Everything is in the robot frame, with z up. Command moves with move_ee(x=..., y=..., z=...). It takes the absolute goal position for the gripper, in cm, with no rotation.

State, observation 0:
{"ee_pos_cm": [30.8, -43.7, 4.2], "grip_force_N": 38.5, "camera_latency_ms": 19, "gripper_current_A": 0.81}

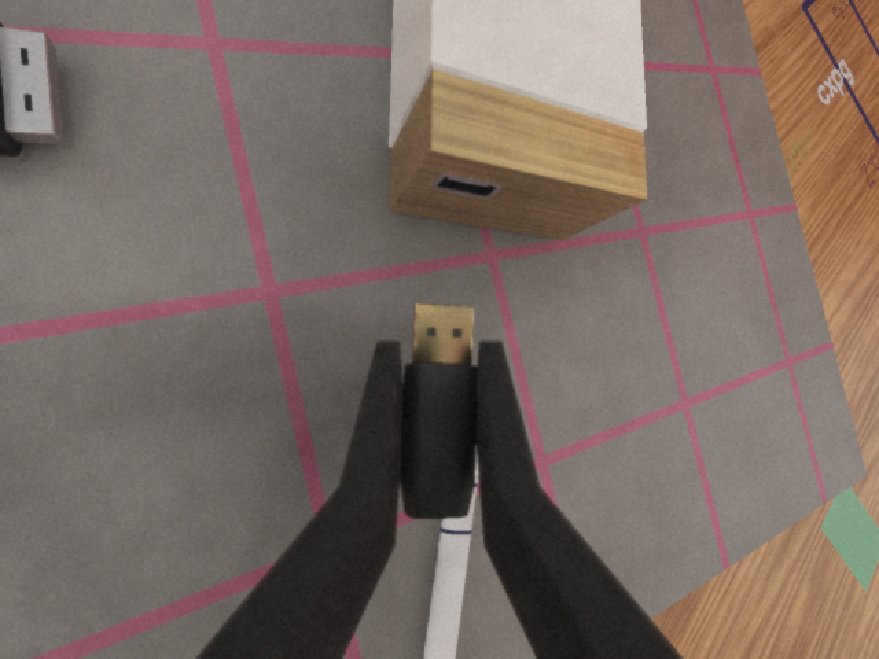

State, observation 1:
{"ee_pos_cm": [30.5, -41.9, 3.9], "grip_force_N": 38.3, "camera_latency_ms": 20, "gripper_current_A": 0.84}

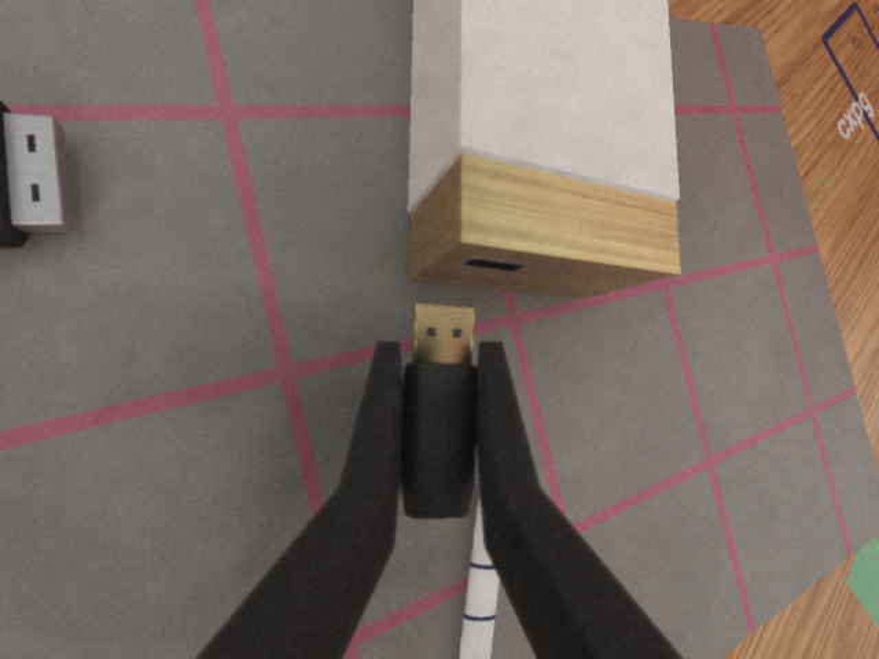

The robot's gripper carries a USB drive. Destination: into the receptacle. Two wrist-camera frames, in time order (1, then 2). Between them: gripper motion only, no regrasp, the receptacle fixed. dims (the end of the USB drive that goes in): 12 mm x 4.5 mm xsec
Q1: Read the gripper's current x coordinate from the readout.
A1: 30.5

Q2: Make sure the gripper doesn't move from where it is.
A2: move_ee(x=30.5, y=-41.9, z=3.9)
